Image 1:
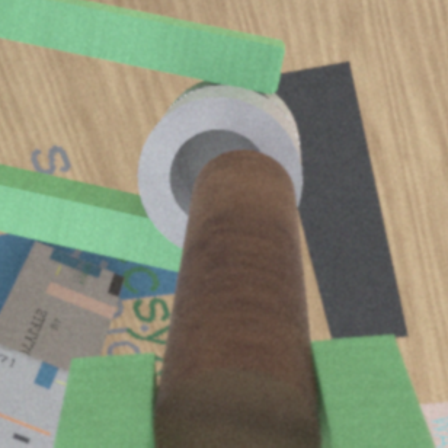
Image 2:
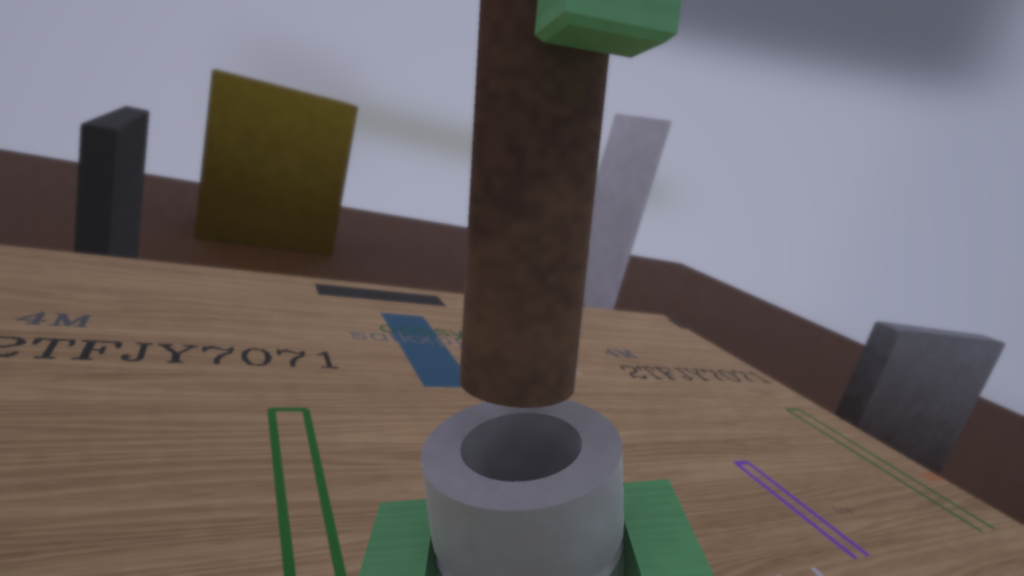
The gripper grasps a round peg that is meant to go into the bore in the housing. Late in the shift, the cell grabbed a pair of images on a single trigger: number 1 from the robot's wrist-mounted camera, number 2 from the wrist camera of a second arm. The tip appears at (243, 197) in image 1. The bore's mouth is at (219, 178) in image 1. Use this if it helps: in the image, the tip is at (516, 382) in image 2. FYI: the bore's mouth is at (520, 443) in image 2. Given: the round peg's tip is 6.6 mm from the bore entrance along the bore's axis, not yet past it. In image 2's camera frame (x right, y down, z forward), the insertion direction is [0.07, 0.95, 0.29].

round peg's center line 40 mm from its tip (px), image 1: (237, 373)
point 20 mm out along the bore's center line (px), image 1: (207, 219)
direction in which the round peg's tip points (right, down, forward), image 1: [0.06, -0.24, 0.97]
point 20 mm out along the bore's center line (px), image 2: (509, 297)
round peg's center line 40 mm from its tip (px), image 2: (542, 63)
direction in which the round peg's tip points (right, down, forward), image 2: [-0.07, 0.97, 0.23]
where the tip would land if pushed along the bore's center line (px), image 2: (520, 426)
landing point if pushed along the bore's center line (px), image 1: (245, 185)
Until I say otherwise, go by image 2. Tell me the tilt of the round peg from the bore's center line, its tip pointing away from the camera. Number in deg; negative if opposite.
-4
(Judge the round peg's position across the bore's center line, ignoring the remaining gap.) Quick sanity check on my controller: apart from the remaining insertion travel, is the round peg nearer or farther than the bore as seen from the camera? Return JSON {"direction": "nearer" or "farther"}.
{"direction": "farther"}
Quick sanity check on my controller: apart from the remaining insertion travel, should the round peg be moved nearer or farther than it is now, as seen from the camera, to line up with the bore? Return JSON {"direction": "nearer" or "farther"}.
{"direction": "nearer"}
